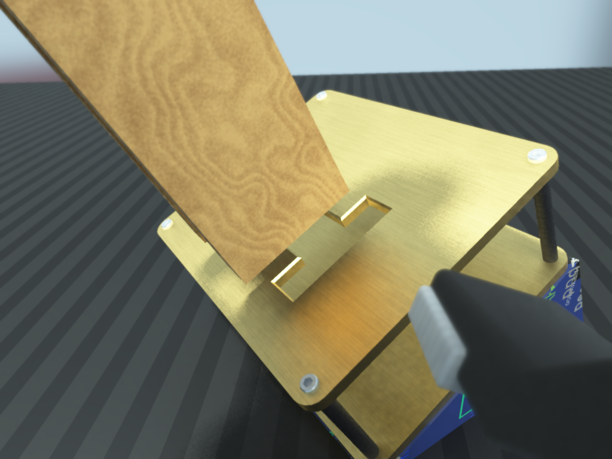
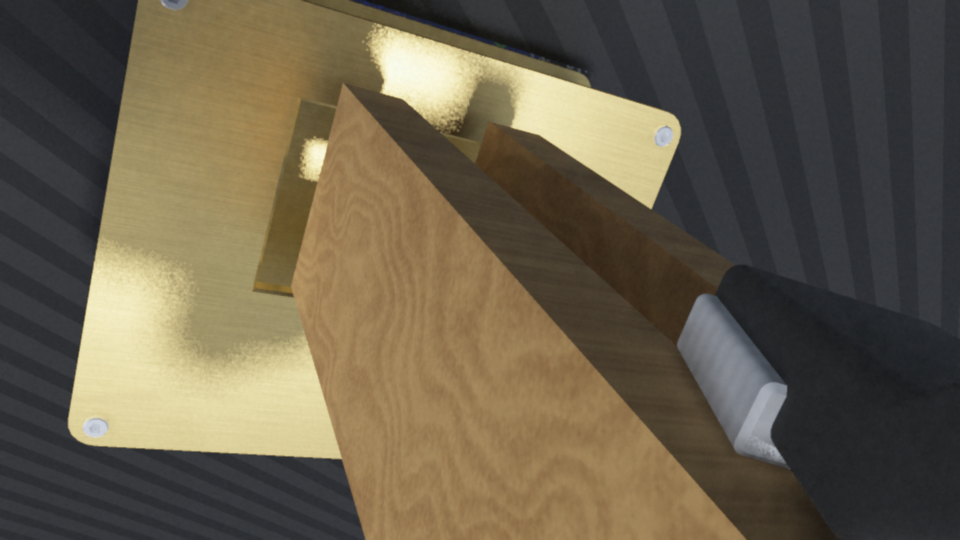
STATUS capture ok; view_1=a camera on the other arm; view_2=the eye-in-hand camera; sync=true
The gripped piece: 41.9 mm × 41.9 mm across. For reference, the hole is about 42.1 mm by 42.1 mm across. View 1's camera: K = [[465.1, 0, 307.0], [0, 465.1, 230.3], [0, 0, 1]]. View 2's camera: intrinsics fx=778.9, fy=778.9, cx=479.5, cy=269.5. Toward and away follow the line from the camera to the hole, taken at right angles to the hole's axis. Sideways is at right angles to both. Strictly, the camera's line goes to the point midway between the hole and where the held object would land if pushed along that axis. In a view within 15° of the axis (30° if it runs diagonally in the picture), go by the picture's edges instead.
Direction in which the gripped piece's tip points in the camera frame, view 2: [-0.33, -0.41, 0.85]
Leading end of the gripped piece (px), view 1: x=265, y=212
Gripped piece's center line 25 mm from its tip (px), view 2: x=454, y=258
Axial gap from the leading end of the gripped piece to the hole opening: 13.3 mm
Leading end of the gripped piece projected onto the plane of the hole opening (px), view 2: x=400, y=188
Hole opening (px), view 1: x=305, y=227
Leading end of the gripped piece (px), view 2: x=416, y=209
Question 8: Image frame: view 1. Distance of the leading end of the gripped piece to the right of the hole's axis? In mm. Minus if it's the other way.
-8.4
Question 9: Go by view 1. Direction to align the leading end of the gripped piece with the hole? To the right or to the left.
Right
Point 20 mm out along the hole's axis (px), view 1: x=279, y=186
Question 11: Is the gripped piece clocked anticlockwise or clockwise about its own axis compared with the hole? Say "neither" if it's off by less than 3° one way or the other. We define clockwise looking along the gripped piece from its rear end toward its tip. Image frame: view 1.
neither
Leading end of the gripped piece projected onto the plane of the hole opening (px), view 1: x=283, y=238
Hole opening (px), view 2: x=374, y=217
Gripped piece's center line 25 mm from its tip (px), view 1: x=225, y=154
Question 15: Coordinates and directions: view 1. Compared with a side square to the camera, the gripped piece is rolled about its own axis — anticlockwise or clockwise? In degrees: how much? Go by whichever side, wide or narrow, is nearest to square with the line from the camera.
11.7° anticlockwise
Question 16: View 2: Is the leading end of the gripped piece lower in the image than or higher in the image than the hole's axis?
Higher
